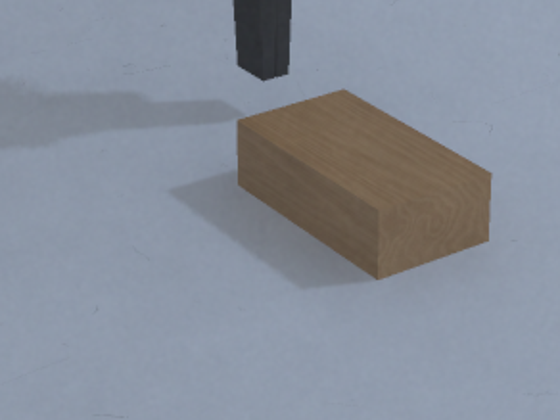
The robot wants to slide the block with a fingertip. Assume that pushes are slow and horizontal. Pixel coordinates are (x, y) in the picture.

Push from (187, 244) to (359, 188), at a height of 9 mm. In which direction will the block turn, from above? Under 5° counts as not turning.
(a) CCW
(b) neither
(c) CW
b

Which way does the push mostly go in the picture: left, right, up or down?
right
